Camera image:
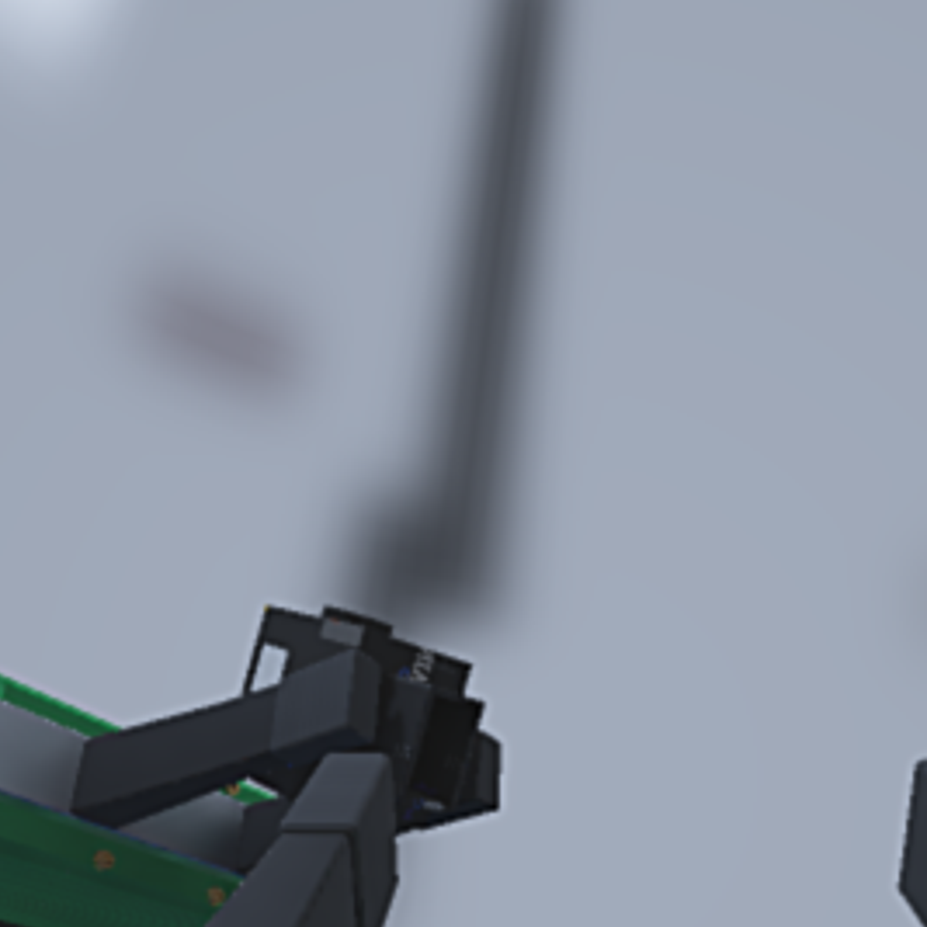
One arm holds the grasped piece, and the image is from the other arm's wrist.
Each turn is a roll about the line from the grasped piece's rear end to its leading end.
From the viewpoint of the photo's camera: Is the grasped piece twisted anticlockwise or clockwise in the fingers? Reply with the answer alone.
Anticlockwise
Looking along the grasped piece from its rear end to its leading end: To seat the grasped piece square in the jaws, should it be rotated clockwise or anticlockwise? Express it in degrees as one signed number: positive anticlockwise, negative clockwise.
13
